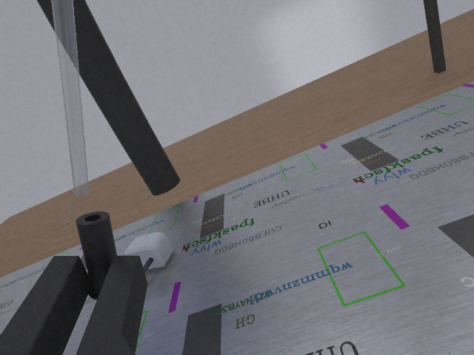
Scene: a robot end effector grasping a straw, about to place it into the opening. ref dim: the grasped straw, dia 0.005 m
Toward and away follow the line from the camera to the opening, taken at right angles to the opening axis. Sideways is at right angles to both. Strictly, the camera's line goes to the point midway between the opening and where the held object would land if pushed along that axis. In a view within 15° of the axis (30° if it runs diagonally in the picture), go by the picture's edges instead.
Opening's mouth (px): (92, 217)
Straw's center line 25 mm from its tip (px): (75, 129)
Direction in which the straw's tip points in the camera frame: [-0.19, 0.83, 0.52]
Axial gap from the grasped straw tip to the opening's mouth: 11.1 mm
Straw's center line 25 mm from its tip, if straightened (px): (66, 123)
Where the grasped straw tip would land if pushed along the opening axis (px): (87, 219)

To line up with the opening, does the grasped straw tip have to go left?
No

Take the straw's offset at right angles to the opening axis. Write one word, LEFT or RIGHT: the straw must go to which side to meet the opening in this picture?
RIGHT

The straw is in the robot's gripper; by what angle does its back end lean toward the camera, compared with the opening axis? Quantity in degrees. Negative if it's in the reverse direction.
17

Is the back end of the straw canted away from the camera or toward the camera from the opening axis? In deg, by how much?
Toward, 17°
